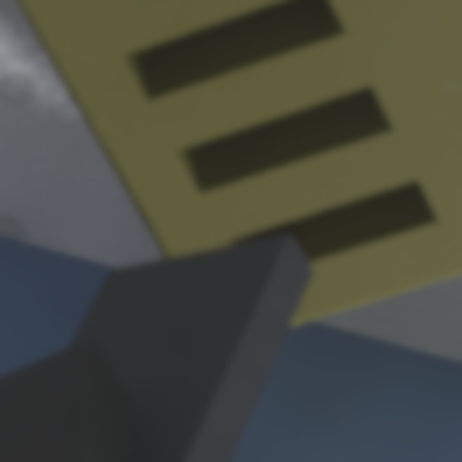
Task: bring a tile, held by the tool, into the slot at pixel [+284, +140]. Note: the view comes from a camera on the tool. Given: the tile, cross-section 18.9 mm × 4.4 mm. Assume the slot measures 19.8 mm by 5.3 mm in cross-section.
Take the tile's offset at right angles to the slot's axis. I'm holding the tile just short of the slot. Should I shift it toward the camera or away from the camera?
I should shift it toward the camera.
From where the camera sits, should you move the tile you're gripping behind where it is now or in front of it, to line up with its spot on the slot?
In front
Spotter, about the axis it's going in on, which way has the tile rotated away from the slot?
Counterclockwise
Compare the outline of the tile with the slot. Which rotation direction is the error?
Counterclockwise
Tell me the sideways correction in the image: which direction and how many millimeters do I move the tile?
Right, 5.0 mm
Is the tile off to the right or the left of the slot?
It's off to the left.
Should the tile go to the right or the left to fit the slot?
It should go to the right.
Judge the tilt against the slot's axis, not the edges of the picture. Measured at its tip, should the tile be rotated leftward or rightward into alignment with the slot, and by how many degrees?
Leftward, 13°
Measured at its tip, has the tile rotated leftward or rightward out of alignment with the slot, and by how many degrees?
Rightward, 13°
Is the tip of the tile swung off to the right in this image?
Yes.
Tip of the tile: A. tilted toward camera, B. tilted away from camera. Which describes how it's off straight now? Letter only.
A
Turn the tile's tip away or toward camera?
away
